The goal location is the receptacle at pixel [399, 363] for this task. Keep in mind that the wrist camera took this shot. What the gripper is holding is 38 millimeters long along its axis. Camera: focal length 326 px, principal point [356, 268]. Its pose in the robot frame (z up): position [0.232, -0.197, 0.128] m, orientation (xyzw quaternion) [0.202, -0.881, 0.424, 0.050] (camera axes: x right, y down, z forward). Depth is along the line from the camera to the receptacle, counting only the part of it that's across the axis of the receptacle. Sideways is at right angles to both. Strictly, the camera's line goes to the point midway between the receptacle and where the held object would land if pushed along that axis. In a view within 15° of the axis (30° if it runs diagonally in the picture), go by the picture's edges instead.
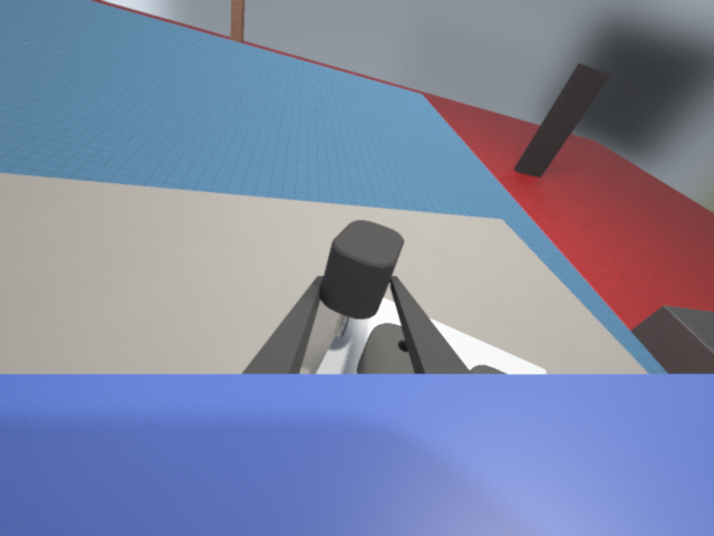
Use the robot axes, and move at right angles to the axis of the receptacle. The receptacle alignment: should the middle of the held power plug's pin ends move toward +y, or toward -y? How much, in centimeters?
0.47 cm +y
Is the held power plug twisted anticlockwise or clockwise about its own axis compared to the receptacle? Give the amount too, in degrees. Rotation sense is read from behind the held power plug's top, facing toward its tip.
0°
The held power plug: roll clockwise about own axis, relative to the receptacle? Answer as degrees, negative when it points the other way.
0
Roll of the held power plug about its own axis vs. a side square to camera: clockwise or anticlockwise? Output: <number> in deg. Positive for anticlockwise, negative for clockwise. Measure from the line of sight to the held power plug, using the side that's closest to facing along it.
-7
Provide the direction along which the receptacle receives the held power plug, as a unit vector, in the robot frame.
[0.00, 0.00, -1.00]
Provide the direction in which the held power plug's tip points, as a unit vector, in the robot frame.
[-0.07, 0.19, -0.98]
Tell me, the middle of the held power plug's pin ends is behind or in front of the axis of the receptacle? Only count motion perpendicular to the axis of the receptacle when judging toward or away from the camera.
Behind
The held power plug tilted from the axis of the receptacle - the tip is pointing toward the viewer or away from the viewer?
Toward
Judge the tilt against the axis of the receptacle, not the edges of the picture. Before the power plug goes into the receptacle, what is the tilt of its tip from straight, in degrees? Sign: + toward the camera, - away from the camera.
+11°
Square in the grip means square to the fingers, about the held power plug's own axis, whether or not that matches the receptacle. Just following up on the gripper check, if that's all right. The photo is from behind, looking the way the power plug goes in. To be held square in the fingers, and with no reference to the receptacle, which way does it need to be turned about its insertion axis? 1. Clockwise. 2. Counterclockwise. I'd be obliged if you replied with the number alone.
2
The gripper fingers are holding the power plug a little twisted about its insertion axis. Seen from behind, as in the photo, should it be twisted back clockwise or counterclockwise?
Counterclockwise
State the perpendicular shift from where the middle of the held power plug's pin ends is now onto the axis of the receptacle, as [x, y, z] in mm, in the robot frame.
[-27.1, 4.7, 0.0]
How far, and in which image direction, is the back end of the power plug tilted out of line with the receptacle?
5° to the left
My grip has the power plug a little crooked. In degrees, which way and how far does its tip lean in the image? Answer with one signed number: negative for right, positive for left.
-5°
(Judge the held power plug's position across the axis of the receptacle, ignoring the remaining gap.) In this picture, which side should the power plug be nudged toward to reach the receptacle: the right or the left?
It should be nudged toward the right.
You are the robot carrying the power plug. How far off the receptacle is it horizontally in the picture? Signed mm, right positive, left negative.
-27.4 mm
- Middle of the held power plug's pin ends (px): [346, 320]
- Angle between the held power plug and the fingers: 77°
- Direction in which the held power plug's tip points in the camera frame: [-0.25, 0.85, 0.47]
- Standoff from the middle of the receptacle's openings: 0.49 cm
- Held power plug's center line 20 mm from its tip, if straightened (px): [358, 287]
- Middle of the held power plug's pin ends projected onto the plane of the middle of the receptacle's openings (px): [343, 327]
